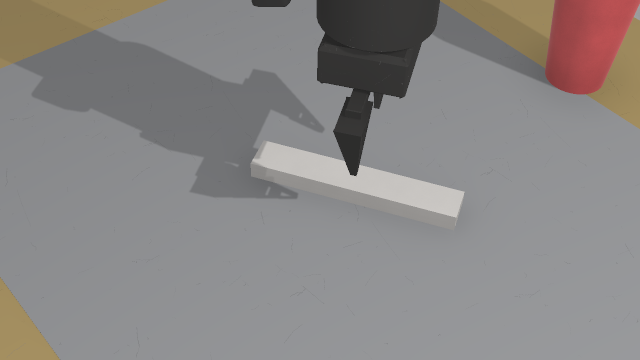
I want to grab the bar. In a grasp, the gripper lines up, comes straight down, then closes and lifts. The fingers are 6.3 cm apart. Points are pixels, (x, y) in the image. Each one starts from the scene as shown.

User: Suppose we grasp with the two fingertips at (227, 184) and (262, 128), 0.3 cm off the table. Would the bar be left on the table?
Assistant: Yes.

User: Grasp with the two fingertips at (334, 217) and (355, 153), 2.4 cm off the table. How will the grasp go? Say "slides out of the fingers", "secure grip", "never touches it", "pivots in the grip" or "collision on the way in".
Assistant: never touches it

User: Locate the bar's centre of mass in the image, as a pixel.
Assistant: (355, 183)
